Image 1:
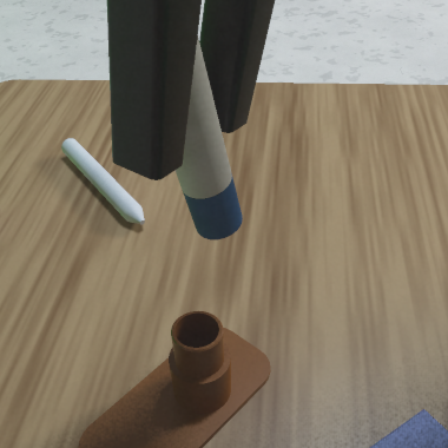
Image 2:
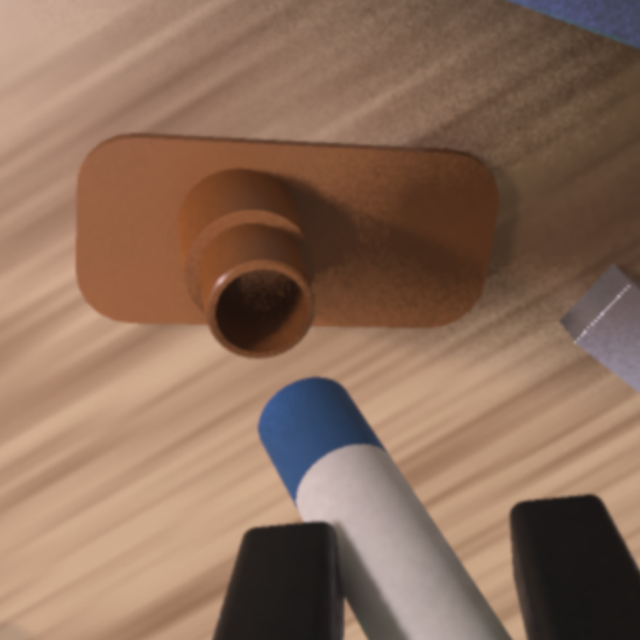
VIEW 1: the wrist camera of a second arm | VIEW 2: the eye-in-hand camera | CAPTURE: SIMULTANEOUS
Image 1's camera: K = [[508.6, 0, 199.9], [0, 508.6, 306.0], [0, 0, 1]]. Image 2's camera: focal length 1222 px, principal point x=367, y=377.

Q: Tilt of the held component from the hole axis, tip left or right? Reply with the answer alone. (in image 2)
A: left
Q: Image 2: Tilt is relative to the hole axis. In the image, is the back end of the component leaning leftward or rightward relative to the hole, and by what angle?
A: Rightward, 9.5°
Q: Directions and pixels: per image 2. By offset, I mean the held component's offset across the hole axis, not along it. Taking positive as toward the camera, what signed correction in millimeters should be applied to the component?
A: -9 mm
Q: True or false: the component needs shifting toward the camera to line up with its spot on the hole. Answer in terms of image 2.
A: False
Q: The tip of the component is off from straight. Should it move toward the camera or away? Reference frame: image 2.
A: away
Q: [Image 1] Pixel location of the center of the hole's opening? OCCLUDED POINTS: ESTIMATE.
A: x=197, y=329
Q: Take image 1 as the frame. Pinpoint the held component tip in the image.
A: x=219, y=223
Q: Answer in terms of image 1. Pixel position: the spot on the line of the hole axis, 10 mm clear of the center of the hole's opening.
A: x=194, y=307
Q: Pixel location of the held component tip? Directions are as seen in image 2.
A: x=304, y=416
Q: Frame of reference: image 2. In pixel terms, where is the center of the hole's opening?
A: x=261, y=311
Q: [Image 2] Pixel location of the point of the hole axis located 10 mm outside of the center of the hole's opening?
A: x=270, y=345
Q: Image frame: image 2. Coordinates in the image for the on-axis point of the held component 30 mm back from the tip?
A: x=422, y=612
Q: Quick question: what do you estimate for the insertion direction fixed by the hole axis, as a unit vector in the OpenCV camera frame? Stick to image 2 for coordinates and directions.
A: [-0.20, -0.49, 0.85]
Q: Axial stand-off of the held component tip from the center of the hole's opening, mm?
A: 43 mm
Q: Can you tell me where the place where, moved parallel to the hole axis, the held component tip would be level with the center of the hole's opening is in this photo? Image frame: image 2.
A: x=255, y=253
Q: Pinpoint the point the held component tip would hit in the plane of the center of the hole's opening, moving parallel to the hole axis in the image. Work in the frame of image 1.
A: x=222, y=342
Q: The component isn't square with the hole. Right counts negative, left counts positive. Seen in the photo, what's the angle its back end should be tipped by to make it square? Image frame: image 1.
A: -11.1°
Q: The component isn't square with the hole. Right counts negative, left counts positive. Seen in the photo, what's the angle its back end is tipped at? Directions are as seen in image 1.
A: 11.1°
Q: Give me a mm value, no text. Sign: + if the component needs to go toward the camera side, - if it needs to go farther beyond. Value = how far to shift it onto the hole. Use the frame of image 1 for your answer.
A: -5
